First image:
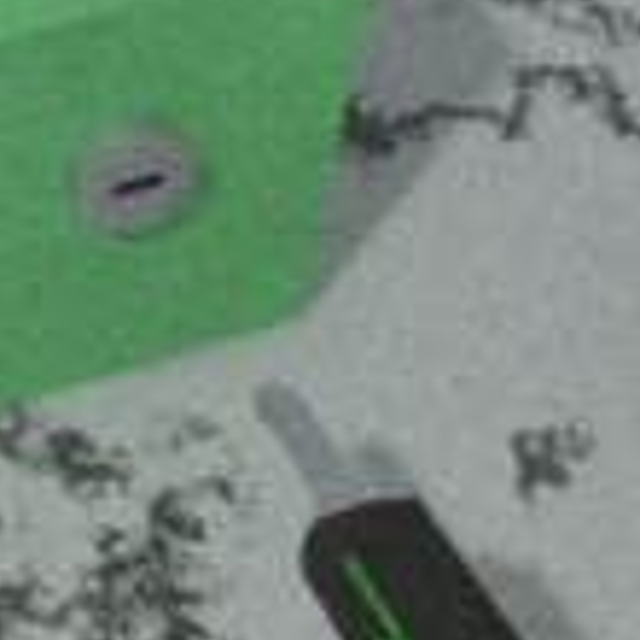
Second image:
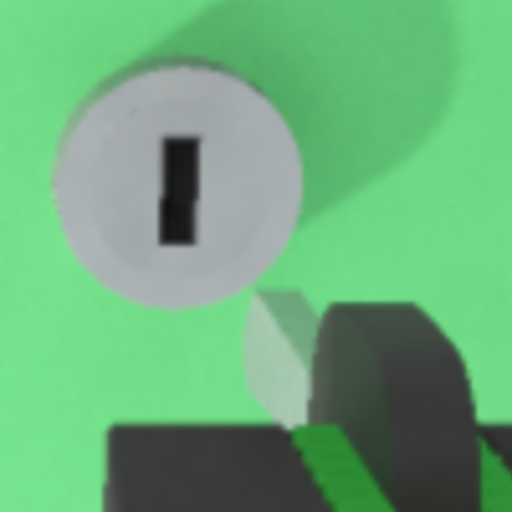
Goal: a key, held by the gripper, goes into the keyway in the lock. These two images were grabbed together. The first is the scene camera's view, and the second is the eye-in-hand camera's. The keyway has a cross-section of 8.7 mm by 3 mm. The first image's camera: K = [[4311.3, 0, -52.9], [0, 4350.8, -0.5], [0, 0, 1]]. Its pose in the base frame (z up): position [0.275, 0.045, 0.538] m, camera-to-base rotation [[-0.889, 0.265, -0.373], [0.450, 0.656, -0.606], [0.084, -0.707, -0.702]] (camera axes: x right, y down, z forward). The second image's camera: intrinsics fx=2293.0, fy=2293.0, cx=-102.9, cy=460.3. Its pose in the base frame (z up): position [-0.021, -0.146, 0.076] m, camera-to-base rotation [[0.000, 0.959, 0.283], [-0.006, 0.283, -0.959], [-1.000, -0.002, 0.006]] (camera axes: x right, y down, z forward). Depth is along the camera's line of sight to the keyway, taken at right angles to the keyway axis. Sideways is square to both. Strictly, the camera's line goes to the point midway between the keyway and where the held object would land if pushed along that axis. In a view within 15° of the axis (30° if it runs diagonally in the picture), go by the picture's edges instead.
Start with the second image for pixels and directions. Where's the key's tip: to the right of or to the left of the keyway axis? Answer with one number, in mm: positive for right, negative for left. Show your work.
Tip at (265, 344), keyway at (179, 190)
Gap along the axis ≈ 42.7 mm
Pushed straight in, it lands at (186, 193)
Its miss has a component of 7.2 px right
Scale that way ≈ 12.74 px/mm
Offset = 7.2 / 12.74 = 0.6 mm
=> 0.6
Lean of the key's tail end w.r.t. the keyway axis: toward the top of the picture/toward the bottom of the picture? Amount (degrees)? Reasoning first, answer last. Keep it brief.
Tip at (265, 344)
10 mm back along its center line: (292, 389)
If it were straight, that would be at (291, 393)
The difference has a component of 4.4 px toward the top of the picture
At about 16.84 px/mm, that's 4.4 / 16.84 = 0.3 mm
Its tail end leans asin(0.3 / 10) = 2° that way, so its tip points toward the bottom of the picture
=> 2° up
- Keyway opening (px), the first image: (137, 185)
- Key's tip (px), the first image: (262, 390)
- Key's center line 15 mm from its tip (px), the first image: (311, 465)
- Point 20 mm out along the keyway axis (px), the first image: (195, 278)
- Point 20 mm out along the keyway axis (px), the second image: (210, 251)
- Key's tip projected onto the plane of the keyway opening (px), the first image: (136, 188)
